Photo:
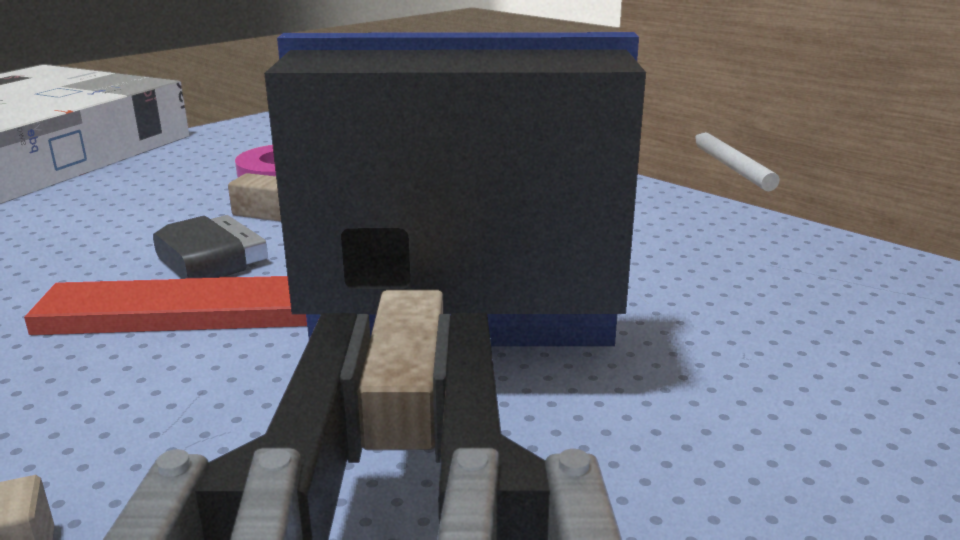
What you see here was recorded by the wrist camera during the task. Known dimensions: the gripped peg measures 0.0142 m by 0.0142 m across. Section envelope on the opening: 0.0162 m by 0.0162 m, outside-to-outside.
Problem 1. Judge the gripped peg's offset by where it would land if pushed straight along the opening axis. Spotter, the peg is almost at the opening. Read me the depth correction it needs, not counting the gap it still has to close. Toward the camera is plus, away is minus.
+8.0 mm
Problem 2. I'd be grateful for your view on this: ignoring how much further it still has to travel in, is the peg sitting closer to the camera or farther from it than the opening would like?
farther
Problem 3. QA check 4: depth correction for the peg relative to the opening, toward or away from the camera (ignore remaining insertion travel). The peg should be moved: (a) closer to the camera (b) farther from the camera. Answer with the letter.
a
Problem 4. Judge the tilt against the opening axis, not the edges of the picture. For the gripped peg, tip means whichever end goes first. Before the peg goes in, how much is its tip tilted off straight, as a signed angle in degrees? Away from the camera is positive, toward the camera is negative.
+3°
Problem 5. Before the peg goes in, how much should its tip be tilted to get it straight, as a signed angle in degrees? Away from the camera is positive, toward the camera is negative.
-3°
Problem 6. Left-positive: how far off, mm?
-11.5 mm
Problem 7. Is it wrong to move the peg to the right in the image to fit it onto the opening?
Yes
